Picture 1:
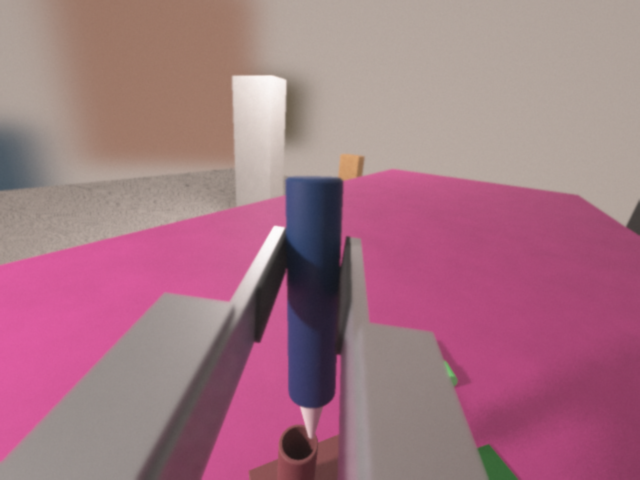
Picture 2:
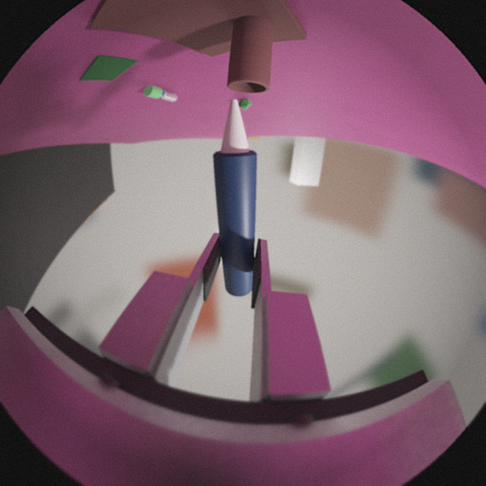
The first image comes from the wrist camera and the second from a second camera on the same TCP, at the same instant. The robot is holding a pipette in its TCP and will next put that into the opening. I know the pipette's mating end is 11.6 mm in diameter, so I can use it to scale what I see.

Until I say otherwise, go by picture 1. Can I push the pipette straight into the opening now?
Not yet. Swing the pipette's tail end 4° right and 6° to the near side, pivoting on its tip. Shift the pipette 4.9 mm left and 0.7 mm to the far side. Then guide it straight in.
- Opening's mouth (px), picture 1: (298, 442)
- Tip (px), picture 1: (311, 435)
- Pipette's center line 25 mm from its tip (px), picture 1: (312, 383)
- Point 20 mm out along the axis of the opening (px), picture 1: (301, 407)
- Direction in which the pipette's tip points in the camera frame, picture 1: [-0.02, 0.96, 0.27]
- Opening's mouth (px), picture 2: (248, 87)
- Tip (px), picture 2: (233, 100)
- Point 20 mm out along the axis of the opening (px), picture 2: (244, 135)
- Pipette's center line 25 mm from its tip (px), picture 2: (235, 160)
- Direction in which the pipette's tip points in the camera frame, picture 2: [-0.01, -0.81, -0.59]
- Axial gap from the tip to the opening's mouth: 5.7 mm
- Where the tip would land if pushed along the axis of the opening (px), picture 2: (234, 87)
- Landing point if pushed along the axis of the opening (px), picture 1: (310, 445)
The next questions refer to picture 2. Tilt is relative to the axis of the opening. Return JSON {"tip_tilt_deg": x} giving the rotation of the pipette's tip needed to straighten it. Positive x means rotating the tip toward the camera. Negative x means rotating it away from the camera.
{"tip_tilt_deg": -6}
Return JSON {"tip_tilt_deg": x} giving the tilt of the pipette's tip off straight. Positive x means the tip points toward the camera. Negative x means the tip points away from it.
{"tip_tilt_deg": 6}
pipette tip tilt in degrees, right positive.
-5
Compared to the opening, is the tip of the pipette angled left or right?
Left.
